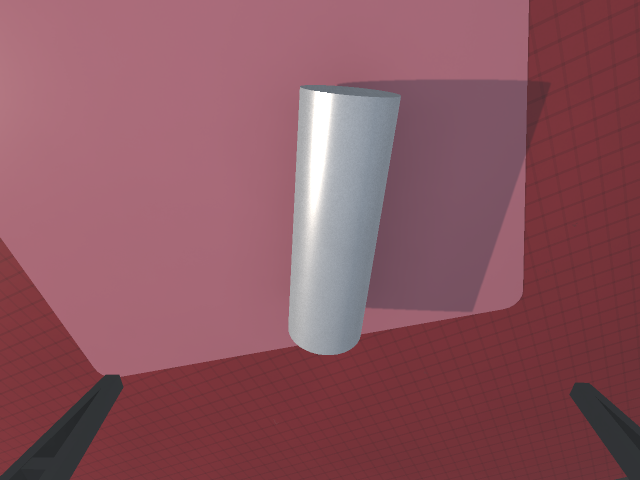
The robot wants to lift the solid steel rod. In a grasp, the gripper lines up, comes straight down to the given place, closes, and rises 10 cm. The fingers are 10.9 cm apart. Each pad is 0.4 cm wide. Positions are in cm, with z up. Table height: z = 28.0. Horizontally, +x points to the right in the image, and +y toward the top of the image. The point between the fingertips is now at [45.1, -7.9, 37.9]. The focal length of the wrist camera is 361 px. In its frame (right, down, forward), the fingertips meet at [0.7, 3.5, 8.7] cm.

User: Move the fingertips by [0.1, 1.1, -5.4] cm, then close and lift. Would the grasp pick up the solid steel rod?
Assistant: No.

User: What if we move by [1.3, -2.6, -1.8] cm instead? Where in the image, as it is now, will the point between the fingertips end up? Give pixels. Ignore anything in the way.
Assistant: [383, 397]

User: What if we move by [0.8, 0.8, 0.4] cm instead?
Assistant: [386, 376]

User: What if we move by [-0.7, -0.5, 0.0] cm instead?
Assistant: [317, 398]

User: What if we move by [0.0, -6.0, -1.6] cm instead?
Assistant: [338, 467]

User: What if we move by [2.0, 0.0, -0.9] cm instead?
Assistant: [419, 356]

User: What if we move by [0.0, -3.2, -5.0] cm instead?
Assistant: [337, 340]

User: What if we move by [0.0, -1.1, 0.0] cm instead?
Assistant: [345, 414]
